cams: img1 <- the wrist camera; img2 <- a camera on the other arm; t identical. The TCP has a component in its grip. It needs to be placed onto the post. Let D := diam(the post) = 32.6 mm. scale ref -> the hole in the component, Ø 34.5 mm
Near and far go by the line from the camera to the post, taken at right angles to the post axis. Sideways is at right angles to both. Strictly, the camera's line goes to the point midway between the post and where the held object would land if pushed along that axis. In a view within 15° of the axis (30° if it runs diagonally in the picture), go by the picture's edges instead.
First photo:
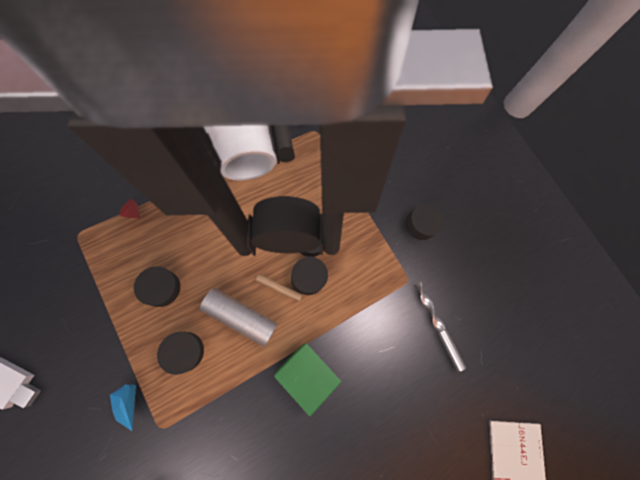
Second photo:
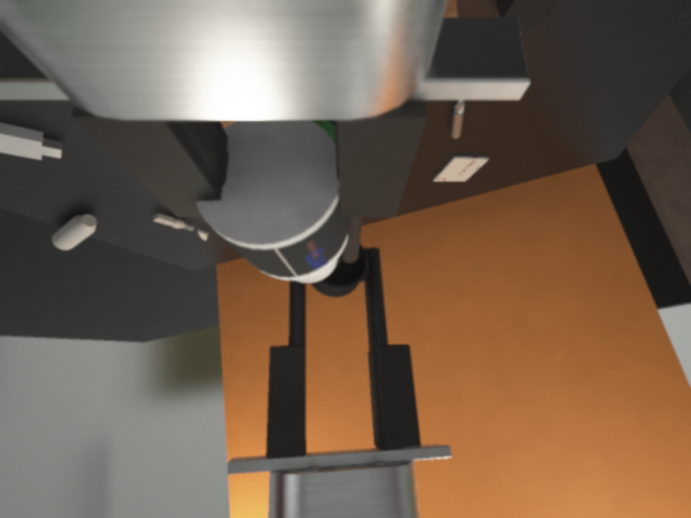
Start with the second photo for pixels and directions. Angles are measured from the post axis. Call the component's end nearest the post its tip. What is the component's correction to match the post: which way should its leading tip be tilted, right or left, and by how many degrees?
Left, 16 degrees
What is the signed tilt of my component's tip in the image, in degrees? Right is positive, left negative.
16°
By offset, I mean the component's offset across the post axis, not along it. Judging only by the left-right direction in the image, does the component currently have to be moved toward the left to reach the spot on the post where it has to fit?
Yes
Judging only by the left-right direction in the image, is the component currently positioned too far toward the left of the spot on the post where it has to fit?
No
